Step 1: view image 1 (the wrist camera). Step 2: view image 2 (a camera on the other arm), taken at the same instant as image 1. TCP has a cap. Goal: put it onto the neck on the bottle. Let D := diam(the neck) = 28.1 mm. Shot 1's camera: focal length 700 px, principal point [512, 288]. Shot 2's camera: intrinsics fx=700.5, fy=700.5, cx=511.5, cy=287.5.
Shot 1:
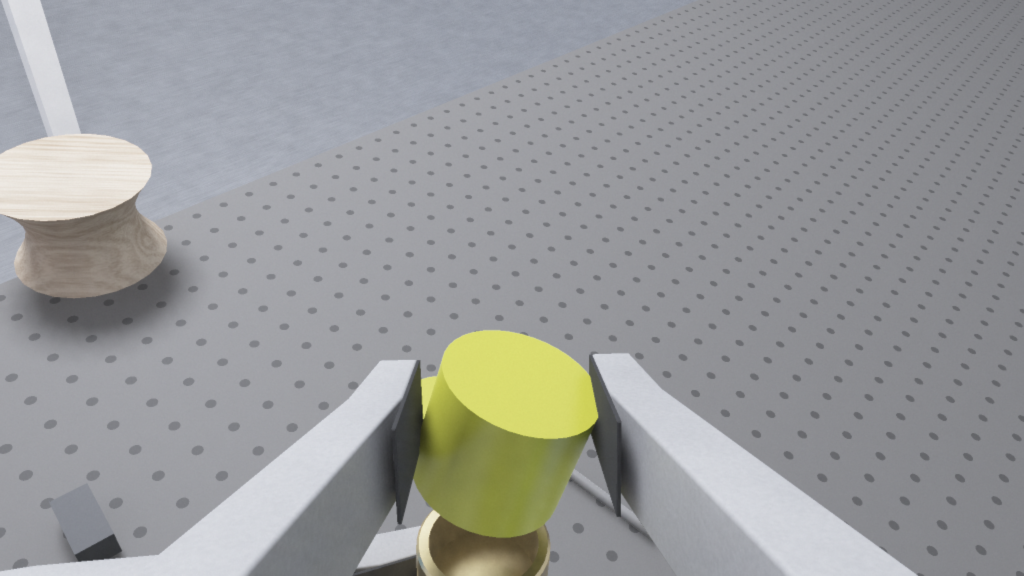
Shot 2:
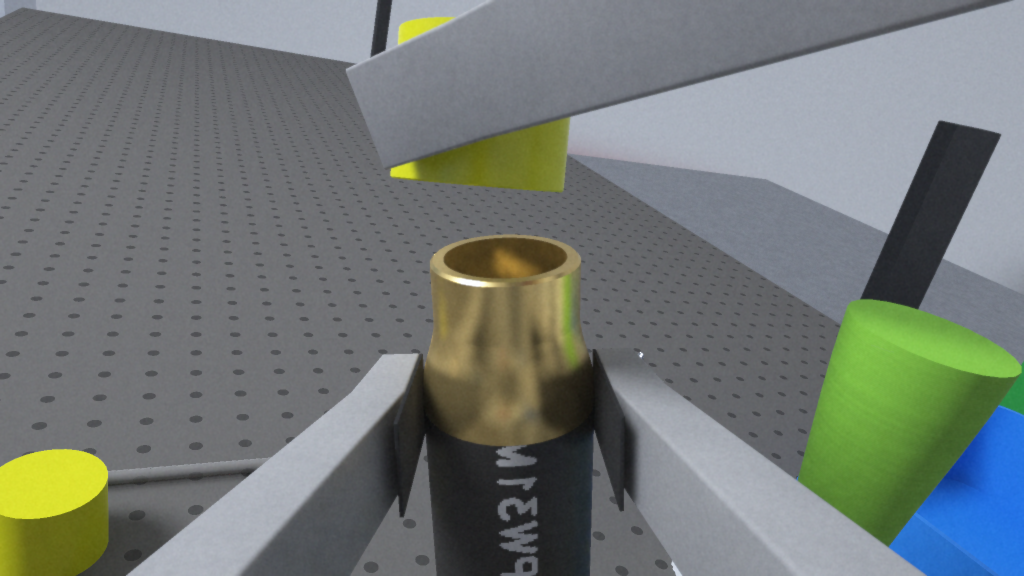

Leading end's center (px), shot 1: [485, 475]
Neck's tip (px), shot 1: [483, 539]
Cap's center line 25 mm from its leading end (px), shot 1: [521, 382]
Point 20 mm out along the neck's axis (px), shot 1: [486, 469]
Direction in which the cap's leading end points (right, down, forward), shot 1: [-0.29, 0.83, 0.47]
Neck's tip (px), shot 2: [505, 256]
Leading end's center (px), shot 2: [477, 185]
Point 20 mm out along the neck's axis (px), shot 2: [502, 148]
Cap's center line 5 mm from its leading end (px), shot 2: [479, 157]
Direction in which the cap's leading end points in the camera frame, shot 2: [-0.08, 0.98, 0.15]
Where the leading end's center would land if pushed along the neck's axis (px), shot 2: [480, 252]
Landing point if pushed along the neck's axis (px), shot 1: [484, 519]
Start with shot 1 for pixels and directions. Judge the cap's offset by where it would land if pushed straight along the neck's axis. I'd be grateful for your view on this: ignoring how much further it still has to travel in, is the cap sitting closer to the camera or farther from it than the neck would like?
farther
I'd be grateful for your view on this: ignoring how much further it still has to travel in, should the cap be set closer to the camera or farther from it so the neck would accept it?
closer
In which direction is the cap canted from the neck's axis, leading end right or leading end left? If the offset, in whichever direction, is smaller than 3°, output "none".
Left
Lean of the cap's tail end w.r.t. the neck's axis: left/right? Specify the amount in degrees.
Right, 14°
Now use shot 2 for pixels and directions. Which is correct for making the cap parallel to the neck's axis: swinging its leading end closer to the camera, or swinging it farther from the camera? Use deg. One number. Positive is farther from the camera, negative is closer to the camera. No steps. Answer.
13
